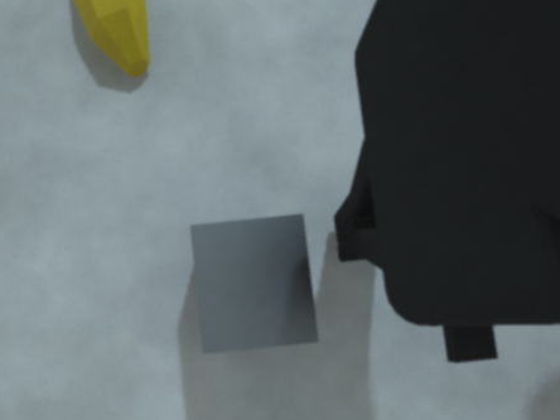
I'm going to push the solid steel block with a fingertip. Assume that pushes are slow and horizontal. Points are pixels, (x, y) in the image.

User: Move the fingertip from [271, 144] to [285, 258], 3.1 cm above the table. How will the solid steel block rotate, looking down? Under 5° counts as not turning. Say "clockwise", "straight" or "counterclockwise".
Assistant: clockwise
